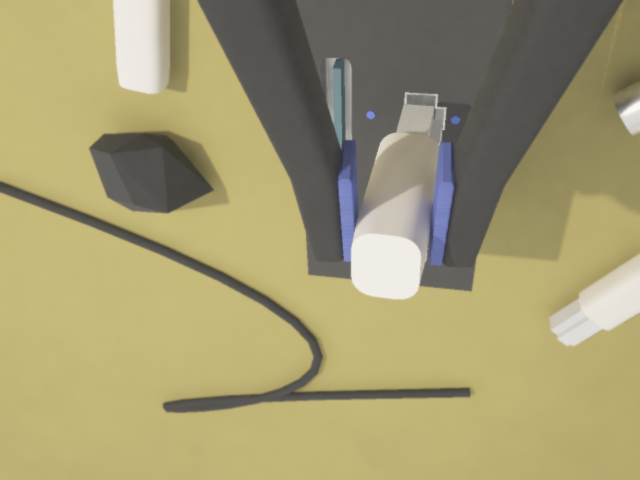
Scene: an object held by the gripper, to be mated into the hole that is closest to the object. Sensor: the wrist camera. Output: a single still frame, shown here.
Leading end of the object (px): (417, 127)
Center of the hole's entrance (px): (419, 117)
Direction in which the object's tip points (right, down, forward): [0.22, -0.62, 0.75]
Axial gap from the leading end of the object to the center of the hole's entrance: 1.11 cm
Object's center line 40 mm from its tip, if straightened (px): (399, 237)
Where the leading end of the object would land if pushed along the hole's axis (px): (421, 104)

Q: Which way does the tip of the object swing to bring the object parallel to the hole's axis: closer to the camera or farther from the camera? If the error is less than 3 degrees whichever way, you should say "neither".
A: neither

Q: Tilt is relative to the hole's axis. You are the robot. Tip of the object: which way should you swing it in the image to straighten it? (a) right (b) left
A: b

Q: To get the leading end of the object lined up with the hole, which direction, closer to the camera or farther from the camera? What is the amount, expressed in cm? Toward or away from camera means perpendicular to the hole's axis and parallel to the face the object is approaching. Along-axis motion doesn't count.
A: Farther, 0.34 cm

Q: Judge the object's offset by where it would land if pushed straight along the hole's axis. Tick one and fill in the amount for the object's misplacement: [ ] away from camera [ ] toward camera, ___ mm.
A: Toward camera, 3.4 mm
